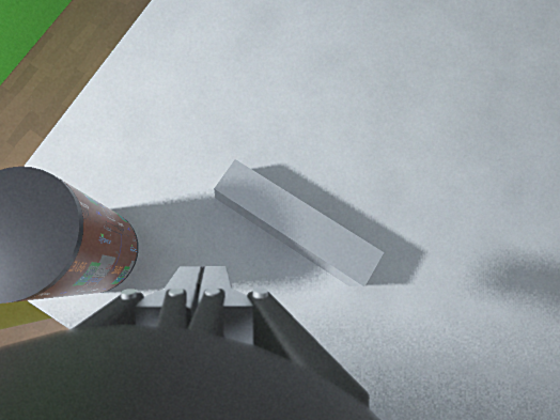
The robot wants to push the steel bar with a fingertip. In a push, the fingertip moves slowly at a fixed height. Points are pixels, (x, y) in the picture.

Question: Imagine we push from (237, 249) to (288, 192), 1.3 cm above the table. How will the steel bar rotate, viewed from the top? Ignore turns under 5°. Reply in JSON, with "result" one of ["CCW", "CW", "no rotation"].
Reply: {"result": "CW"}
